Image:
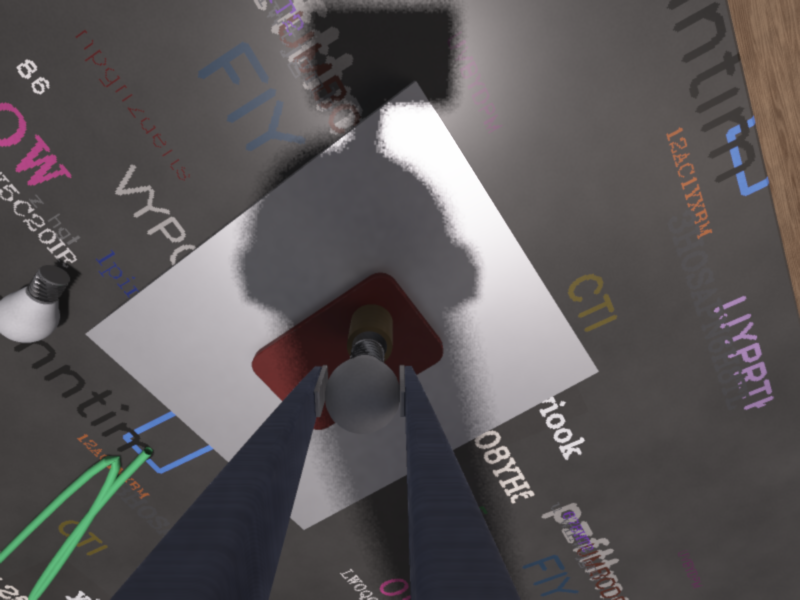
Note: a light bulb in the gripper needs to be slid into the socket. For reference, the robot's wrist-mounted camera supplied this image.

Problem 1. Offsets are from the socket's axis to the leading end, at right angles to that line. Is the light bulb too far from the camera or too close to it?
Too close to the camera, by 2.9 mm.
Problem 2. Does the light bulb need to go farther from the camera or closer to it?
Farther from the camera, by 2.9 mm.
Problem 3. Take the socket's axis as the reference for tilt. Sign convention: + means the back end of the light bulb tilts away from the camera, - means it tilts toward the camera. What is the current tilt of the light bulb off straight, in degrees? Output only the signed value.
-2
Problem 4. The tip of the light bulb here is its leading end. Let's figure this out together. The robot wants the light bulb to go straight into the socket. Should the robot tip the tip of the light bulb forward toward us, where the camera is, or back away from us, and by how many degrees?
Forward toward us, 2 degrees.
